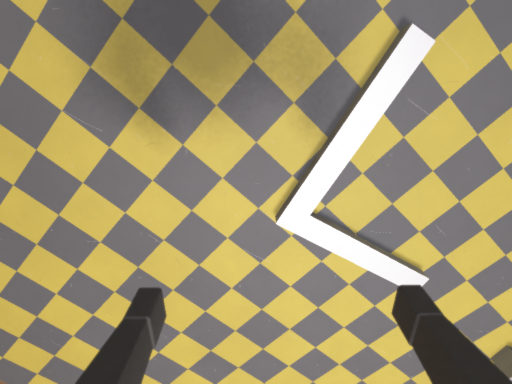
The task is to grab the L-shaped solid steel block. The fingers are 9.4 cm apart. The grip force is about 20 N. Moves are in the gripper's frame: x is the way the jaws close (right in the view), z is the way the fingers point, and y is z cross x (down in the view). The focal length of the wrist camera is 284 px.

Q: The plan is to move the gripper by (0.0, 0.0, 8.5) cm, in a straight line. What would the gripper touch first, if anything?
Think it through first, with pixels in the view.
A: Path of the gripper's tip: (279, 301) to (268, 208)
Height above the table: 11.9 cm to 3.4 cm
Nothing is in the way.
Answer: Nothing
